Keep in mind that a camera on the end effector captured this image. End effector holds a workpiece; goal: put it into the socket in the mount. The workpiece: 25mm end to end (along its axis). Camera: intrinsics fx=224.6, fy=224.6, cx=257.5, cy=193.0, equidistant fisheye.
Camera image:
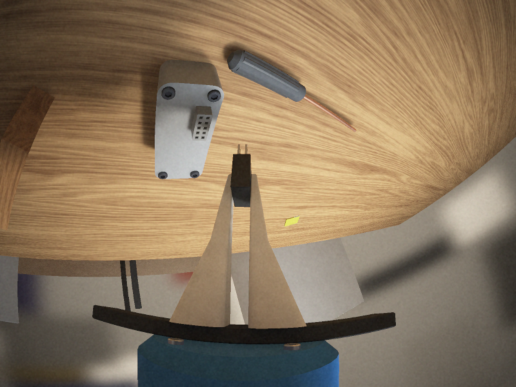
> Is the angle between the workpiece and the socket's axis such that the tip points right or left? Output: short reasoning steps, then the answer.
Tip at [243, 154]
20 mm back along its center line: [241, 188]
If it were straight, that would be at [253, 187]
The difference has a component of 11.9 px left
At about 2.2 px/mm, that's 11.9 / 2.2 = 5.4 mm
Its rear end leans asin(5.4 / 20) = 16° that way, so its tip points right
Answer: Right

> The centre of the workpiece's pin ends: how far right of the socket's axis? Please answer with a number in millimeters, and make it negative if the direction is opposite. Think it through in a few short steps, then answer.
Tip at [243, 154], socket at [202, 128]
Gap along the axis ≈ 18.5 mm
Pushed straight in, it lands at [235, 129]
Its miss has a component of 32.5 px right
Scale that way ≈ 1.86 px/mm
Offset = 32.5 / 1.86 = 17.5 mm
Answer: +17.5

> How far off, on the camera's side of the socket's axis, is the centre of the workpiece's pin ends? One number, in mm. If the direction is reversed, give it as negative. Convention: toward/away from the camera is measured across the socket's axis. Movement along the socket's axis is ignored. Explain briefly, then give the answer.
Tip at [243, 154], socket at [202, 128]
Gap along the axis ≈ 18.5 mm
Pushed straight in, it lands at [235, 129]
Its miss has a component of 9.3 px away from the camera
Scale that way ≈ 1.32 px/mm
Offset = 9.3 / 1.32 = 7.0 mm
Answer: -7.0

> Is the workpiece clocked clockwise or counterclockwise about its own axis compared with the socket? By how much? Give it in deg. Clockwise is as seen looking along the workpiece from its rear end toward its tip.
Counterclockwise, 21 degrees

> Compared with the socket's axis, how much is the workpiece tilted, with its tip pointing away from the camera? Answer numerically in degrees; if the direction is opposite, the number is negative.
+2

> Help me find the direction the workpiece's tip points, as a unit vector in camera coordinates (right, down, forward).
[0.00, -0.87, 0.50]

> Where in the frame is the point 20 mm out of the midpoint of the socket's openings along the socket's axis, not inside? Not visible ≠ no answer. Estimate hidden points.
[207, 156]

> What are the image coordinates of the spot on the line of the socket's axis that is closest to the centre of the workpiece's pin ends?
[206, 154]
